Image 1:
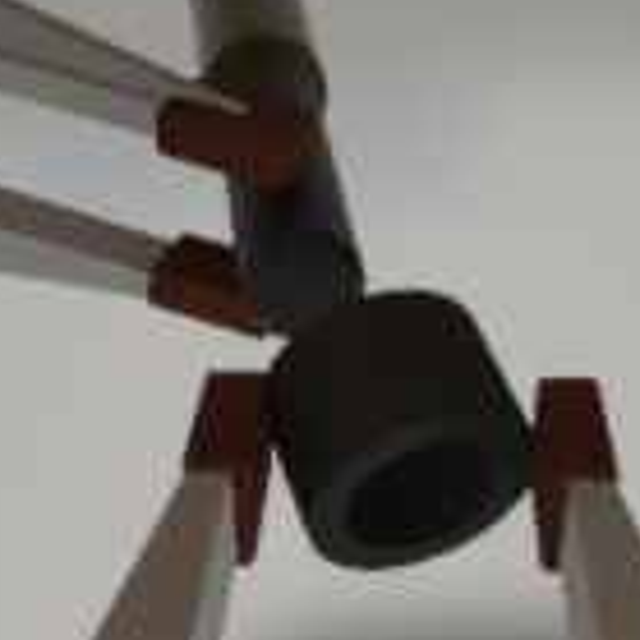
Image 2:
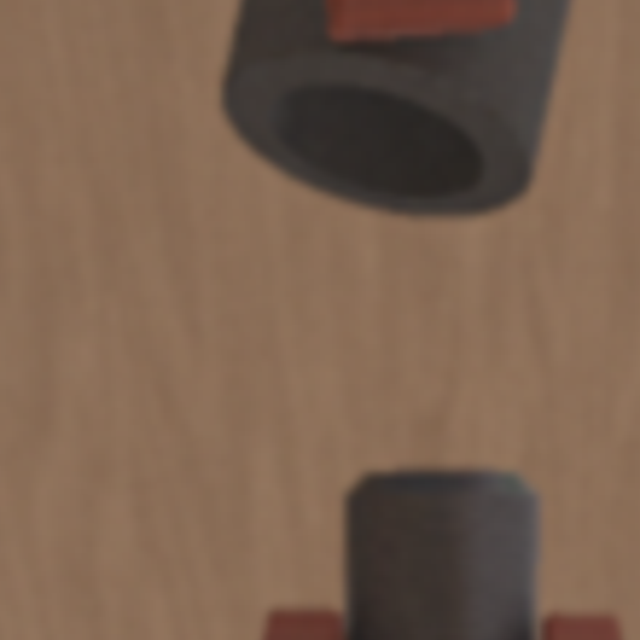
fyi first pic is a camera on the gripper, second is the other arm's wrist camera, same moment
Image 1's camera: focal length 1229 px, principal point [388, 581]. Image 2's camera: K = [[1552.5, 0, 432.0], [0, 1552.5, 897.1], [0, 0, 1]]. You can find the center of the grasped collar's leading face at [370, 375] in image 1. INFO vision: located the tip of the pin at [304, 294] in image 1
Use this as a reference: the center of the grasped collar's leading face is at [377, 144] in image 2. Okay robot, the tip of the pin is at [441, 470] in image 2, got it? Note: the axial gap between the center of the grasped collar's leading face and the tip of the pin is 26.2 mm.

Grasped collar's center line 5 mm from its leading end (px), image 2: [389, 85]
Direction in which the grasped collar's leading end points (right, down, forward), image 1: [-0.34, -0.81, 0.48]
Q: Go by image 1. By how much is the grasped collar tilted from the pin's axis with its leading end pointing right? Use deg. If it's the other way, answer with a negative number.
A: -8.8
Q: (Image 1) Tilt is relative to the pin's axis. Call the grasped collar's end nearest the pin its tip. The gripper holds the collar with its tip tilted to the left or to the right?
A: The tip is tilted to the left.
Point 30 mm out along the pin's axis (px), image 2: [441, 82]
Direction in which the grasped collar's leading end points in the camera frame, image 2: [-0.21, 0.98, 0.01]
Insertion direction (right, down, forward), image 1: [-0.15, -0.69, 0.71]
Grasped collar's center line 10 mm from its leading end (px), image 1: [400, 441]
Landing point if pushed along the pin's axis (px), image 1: [341, 260]
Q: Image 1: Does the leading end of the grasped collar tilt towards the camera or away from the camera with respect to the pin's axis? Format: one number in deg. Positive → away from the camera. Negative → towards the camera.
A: -16.2
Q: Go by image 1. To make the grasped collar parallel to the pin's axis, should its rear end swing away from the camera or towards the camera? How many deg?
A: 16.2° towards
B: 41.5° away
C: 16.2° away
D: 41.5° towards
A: A
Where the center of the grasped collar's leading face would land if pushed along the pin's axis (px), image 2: [380, 471]
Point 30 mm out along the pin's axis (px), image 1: [332, 431]
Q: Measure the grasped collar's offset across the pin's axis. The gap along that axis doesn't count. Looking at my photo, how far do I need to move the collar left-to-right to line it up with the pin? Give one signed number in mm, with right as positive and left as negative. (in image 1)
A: -6 mm
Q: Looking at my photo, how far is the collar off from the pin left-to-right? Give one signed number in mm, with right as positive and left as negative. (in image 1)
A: +6 mm
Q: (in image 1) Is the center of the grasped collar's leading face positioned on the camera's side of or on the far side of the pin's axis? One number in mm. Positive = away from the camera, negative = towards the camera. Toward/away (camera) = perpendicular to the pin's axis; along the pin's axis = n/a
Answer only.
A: -4
